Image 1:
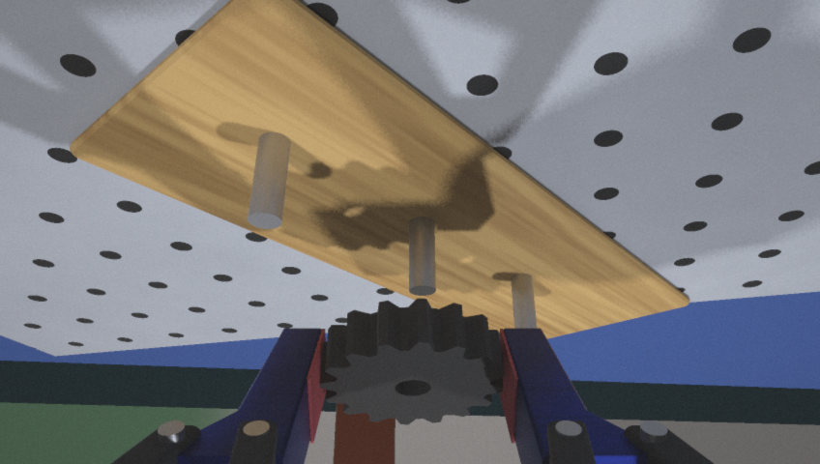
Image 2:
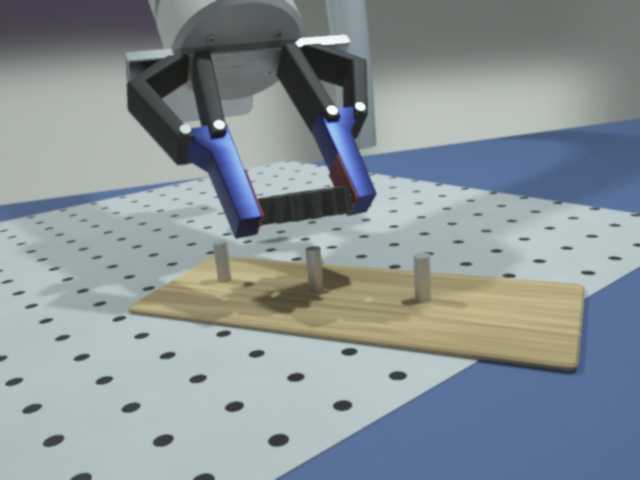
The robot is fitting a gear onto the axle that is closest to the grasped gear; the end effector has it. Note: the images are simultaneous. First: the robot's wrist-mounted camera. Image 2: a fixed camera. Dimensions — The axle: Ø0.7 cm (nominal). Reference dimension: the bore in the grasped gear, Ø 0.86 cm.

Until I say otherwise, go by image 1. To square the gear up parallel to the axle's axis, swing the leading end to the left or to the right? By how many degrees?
right, 1°
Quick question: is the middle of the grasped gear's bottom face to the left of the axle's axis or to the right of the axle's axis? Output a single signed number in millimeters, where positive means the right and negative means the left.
-2.8
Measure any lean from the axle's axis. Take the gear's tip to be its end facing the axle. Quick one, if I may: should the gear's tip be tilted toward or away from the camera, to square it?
Toward
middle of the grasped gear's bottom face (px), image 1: x=411, y=346
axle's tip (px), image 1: x=422, y=290
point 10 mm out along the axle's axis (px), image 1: x=422, y=327
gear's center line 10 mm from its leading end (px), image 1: x=412, y=384
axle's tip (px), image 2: x=312, y=248
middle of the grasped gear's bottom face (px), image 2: x=304, y=217
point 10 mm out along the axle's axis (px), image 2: x=311, y=227
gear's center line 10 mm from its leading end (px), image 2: x=300, y=194
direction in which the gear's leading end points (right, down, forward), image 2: [0.14, 0.98, 0.11]
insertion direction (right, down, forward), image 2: [0.08, 0.95, 0.30]
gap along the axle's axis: 15.2 mm
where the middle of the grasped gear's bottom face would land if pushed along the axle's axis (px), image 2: x=307, y=249
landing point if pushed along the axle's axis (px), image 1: x=411, y=290
